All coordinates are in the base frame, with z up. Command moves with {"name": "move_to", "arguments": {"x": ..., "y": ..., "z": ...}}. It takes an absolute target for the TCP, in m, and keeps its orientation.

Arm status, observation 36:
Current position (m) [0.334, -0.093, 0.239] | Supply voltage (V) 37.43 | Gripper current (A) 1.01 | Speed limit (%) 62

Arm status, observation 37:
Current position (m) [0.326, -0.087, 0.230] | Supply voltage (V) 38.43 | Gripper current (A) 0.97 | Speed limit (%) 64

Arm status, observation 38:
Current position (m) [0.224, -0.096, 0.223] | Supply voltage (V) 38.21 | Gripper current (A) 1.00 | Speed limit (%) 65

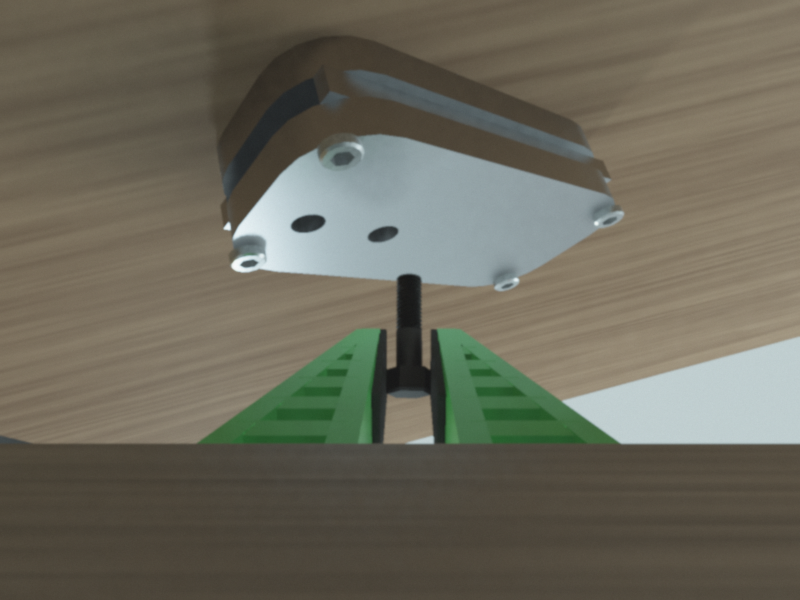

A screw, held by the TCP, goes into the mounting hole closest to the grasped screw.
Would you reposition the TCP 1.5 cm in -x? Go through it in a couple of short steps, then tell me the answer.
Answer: Now at [0.224, -0.096, 0.223]
Move by [-0.015, 0.000, 0.000]
x: 0.224 - 0.015 = 0.209
y: -0.096 + 0.000 = -0.096
z: 0.223 + 0.000 = 0.223
Answer: {"name": "move_to", "arguments": {"x": 0.209, "y": -0.096, "z": 0.223}}
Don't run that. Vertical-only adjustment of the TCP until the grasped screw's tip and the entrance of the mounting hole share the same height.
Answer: {"name": "move_to", "arguments": {"x": 0.224, "y": -0.096, "z": 0.212}}
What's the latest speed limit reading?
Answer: 65%
